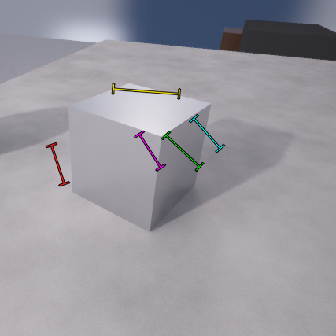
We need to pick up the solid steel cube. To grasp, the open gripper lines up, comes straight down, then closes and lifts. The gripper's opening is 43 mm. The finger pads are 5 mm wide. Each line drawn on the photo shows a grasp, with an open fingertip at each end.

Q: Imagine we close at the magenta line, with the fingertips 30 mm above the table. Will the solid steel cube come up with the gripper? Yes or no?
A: No
